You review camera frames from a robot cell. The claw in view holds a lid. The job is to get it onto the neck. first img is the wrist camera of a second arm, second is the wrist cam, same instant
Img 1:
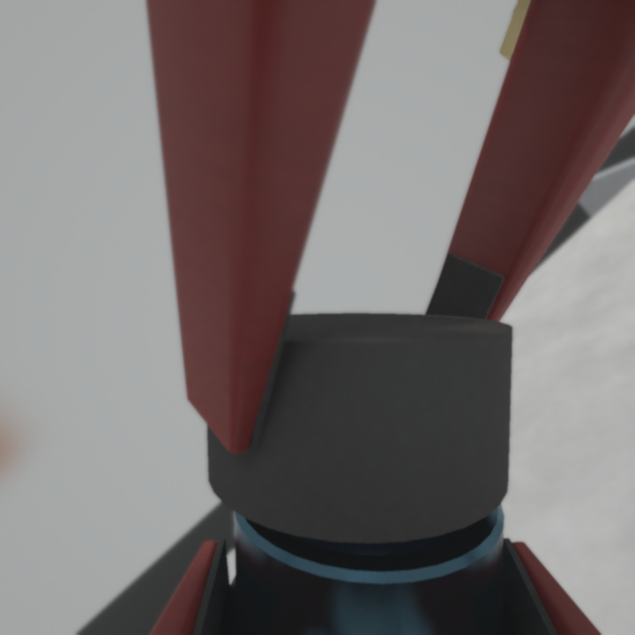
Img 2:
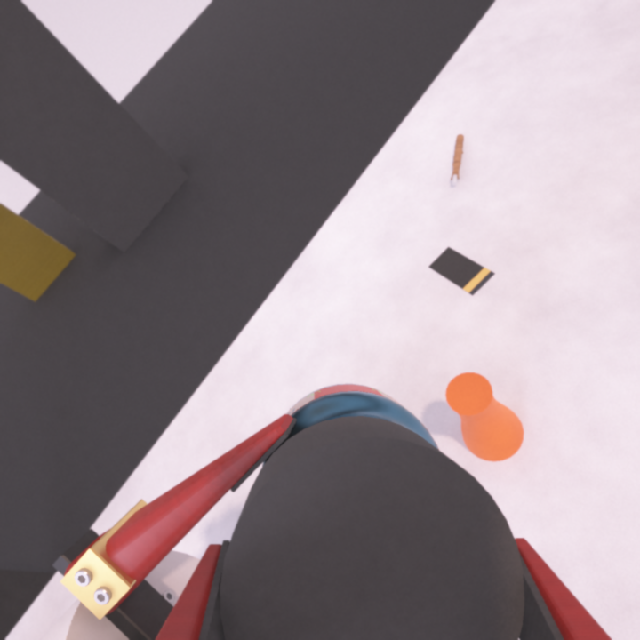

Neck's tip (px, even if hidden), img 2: x=363, y=525
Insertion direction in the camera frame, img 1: [0.00, 0.99, 0.11]

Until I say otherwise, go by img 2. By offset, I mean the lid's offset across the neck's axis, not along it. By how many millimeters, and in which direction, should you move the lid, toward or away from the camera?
1.4 mm away from the camera

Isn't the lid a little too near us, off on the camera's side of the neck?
Yes
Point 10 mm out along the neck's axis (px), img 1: x=364, y=438
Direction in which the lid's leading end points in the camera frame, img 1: [0.01, 1.00, 0.08]
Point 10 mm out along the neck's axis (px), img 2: x=367, y=543
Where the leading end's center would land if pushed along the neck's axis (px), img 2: x=354, y=521
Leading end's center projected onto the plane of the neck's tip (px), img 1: x=353, y=488

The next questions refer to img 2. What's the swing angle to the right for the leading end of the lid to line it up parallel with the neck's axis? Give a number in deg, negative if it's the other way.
2

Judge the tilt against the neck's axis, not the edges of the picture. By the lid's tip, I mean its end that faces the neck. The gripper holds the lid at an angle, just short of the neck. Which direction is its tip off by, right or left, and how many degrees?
Left, 2 degrees
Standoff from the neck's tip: 5.9 mm
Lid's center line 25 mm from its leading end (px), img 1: x=353, y=335
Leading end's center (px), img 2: x=356, y=531
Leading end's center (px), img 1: x=353, y=460
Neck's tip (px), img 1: x=364, y=486
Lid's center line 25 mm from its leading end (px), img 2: x=372, y=585

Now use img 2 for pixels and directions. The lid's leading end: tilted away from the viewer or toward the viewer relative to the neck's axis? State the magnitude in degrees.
Away, 1°

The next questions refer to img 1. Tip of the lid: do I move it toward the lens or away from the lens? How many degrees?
Away from the lens, 2°
